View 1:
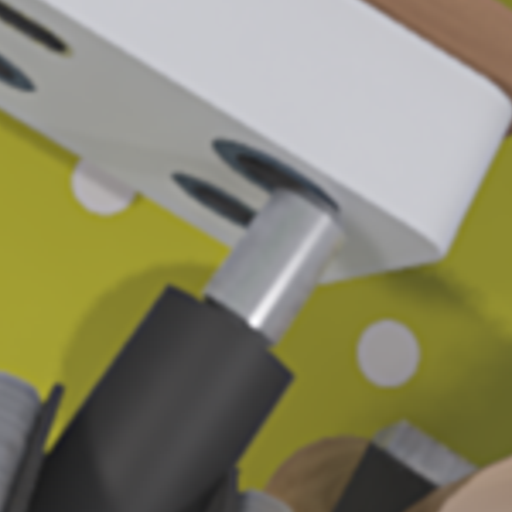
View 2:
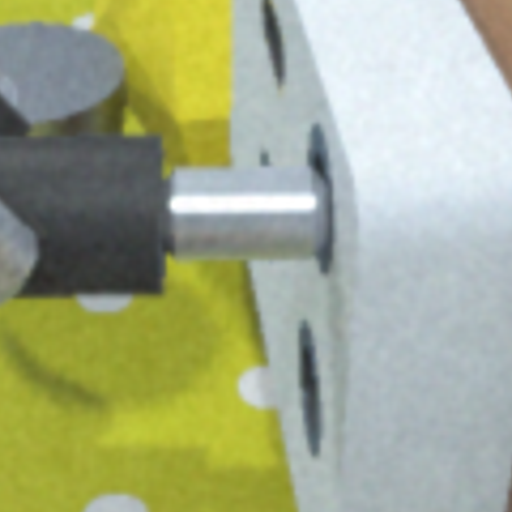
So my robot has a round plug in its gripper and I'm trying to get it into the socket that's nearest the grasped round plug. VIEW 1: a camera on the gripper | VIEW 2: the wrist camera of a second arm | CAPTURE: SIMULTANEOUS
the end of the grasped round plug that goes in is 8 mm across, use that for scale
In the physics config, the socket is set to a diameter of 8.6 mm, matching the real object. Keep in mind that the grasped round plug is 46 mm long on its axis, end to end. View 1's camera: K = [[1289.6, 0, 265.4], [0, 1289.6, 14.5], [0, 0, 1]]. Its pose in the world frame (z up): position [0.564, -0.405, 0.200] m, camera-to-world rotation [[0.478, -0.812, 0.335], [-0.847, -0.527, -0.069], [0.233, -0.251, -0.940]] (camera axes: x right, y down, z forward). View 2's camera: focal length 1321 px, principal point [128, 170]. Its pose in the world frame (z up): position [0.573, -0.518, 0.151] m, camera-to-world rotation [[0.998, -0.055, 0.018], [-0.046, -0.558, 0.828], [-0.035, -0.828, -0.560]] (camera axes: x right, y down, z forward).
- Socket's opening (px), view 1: [275, 178]
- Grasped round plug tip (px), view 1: [317, 204]
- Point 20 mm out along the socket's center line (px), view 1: [167, 371]
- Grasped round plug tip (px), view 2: [324, 212]
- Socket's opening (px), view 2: [320, 198]
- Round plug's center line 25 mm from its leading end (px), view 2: [35, 216]
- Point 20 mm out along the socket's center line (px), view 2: [96, 211]
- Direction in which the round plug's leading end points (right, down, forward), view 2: [1.00, -0.02, -0.08]
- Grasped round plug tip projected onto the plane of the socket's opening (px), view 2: [329, 212]
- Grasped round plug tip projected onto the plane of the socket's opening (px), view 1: [320, 200]

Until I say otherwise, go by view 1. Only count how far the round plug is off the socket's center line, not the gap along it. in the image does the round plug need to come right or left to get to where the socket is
left

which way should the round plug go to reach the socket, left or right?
left

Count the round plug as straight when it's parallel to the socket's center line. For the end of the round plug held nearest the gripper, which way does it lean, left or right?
left

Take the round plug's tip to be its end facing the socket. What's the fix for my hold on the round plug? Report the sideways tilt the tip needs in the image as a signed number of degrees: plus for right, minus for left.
-6°
